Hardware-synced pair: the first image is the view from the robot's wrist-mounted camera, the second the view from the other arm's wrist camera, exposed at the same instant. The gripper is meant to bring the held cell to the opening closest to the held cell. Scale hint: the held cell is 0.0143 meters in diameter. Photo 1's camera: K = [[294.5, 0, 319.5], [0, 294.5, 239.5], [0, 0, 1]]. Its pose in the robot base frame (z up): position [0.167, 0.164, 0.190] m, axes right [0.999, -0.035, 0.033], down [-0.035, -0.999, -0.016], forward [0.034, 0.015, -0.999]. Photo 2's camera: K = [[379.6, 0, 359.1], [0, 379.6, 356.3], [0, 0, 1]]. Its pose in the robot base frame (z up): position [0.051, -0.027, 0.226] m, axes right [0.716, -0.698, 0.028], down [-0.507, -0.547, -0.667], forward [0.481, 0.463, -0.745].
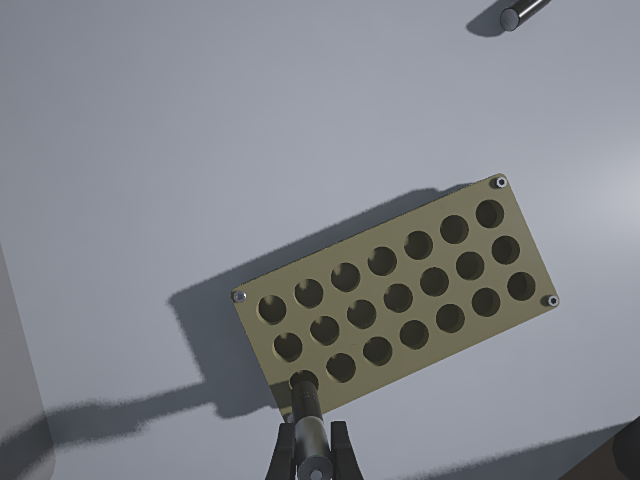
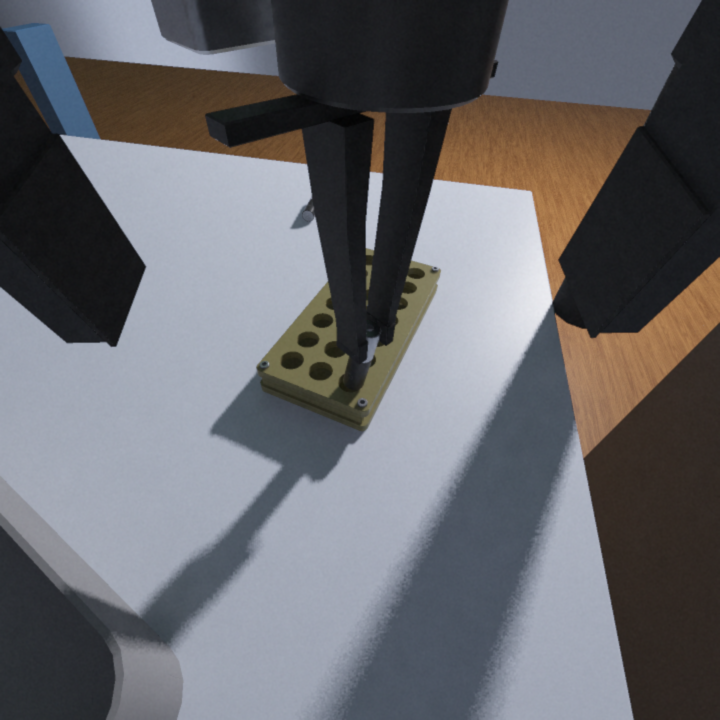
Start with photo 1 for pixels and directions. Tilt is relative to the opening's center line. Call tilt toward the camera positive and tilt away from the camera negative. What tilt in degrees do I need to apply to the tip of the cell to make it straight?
-6°
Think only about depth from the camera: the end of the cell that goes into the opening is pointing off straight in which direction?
Toward the camera
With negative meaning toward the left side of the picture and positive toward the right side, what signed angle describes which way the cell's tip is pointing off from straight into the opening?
-7°
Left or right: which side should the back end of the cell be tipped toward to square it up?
Left
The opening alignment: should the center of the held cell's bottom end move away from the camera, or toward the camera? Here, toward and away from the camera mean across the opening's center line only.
toward
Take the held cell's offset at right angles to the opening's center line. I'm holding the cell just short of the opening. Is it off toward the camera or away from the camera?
It's off away from the camera.
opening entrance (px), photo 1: (303, 384)
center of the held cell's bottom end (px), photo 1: (303, 392)
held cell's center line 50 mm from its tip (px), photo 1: (315, 472)
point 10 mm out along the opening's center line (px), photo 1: (303, 394)
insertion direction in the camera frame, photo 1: [-0.03, 0.02, 1.00]
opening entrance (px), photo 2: (350, 382)
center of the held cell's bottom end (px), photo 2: (353, 381)
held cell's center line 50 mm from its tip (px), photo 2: (369, 328)
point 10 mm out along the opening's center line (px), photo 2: (350, 372)
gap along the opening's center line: 3.3 mm
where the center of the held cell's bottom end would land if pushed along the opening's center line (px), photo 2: (353, 384)
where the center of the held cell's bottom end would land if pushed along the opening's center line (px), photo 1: (303, 389)
